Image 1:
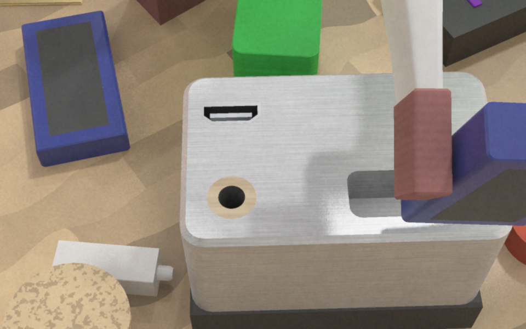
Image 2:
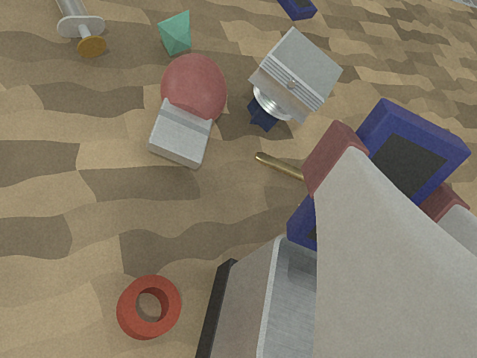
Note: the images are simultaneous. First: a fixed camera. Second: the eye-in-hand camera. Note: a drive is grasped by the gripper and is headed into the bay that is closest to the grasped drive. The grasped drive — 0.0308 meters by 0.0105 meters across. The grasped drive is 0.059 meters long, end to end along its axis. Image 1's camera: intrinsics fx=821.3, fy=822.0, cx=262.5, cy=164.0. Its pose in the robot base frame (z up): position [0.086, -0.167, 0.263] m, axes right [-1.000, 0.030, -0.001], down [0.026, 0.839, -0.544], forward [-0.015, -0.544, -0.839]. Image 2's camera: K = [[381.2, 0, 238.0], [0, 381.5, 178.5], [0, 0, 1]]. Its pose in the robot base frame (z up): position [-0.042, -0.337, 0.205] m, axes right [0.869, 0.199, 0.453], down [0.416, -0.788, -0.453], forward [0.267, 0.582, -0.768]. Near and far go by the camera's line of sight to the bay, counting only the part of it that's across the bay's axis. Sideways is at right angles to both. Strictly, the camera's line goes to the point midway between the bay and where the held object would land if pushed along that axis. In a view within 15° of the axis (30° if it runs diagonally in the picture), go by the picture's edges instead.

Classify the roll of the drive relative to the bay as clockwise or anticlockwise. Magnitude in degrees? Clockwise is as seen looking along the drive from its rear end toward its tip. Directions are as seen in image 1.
clockwise, 2°
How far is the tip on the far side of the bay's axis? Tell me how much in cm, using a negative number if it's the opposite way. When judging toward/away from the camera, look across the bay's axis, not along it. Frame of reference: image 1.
-0.39
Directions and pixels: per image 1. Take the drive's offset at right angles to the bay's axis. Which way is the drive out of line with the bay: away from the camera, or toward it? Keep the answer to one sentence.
It is out of line toward the camera.
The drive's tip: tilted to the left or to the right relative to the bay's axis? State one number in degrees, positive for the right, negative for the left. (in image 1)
-12
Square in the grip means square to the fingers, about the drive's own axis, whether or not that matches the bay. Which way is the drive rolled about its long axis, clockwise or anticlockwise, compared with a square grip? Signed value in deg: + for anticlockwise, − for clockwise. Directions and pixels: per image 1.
-1
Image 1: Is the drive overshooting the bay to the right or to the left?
right
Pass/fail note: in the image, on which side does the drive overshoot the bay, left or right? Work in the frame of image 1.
Right
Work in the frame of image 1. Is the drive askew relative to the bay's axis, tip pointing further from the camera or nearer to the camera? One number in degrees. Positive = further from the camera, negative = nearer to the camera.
16
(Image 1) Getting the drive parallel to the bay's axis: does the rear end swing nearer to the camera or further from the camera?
further
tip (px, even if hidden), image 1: (463, 202)
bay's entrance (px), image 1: (415, 192)
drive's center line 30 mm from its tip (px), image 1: (511, 173)
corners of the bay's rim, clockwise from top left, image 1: (345, 171), (477, 167), (487, 214), (350, 217)
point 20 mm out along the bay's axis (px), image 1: (428, 147)
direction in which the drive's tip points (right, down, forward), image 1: [-0.08, 0.24, 0.97]
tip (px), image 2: (320, 244)
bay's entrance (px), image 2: (324, 279)
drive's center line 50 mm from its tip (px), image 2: (407, 146)
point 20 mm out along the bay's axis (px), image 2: (359, 265)
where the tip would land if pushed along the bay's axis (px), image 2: (307, 251)
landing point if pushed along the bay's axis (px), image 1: (456, 220)
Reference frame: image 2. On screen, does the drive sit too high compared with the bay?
Yes
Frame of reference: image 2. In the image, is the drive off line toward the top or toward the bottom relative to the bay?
Toward the top
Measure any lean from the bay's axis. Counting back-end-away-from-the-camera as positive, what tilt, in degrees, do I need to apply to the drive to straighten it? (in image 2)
-9 degrees
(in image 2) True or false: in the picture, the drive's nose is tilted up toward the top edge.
False
